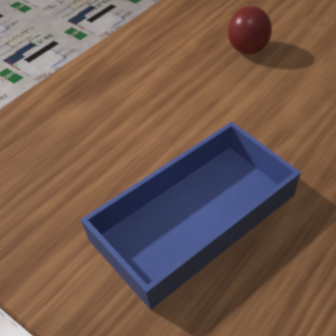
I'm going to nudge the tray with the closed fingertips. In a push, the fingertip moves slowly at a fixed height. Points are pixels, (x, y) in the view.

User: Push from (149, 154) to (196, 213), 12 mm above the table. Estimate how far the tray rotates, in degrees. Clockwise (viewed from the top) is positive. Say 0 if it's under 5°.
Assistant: 0
